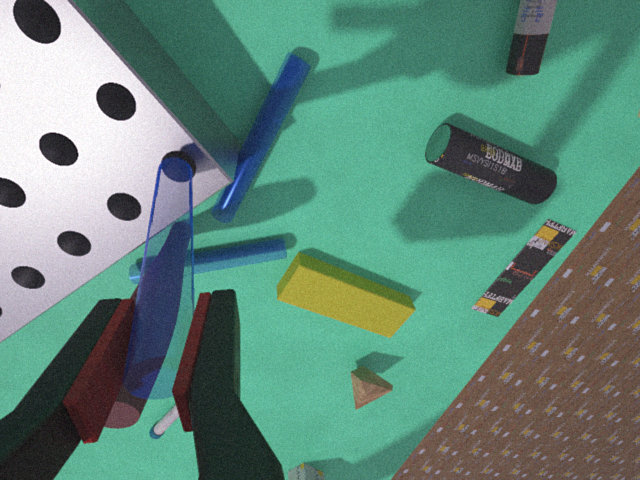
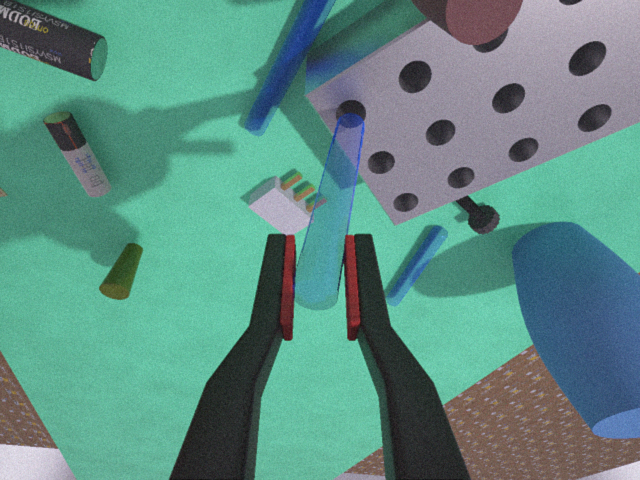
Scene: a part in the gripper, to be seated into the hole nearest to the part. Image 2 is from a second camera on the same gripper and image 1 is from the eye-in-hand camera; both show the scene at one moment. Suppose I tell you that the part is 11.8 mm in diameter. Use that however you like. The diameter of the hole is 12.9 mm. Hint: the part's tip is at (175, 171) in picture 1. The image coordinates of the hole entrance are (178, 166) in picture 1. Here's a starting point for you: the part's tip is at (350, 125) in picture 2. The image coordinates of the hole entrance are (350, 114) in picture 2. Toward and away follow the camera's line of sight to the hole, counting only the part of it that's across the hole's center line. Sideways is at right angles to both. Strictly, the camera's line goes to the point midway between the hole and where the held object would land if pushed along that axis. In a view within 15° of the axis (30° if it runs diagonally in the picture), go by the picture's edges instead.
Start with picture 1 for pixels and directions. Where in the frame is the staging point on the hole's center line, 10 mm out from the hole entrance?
(173, 177)

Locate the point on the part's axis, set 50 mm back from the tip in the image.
(169, 252)

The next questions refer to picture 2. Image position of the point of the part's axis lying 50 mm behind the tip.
(334, 200)

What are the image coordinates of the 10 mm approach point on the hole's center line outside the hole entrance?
(352, 126)

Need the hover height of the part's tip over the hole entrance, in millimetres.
7.4 mm

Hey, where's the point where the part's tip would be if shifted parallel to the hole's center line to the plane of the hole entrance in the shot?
(349, 116)

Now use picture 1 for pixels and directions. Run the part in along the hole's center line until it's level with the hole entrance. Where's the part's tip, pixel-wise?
(179, 164)

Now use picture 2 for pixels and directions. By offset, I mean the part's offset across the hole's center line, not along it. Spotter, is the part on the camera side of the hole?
No

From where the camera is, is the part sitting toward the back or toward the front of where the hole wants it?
back

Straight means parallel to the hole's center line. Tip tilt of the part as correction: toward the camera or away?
As correction, the tip should be tilted 3° toward the camera.

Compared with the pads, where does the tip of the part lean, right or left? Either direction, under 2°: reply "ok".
Right

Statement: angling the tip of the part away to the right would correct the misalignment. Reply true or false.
false
